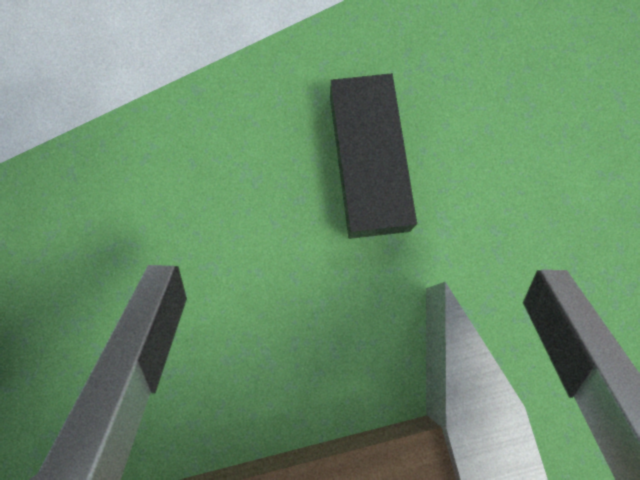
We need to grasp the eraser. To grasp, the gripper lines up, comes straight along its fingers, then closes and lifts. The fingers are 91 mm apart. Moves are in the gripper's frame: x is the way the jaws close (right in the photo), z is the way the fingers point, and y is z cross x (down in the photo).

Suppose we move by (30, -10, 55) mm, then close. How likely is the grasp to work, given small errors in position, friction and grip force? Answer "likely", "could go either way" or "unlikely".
could go either way
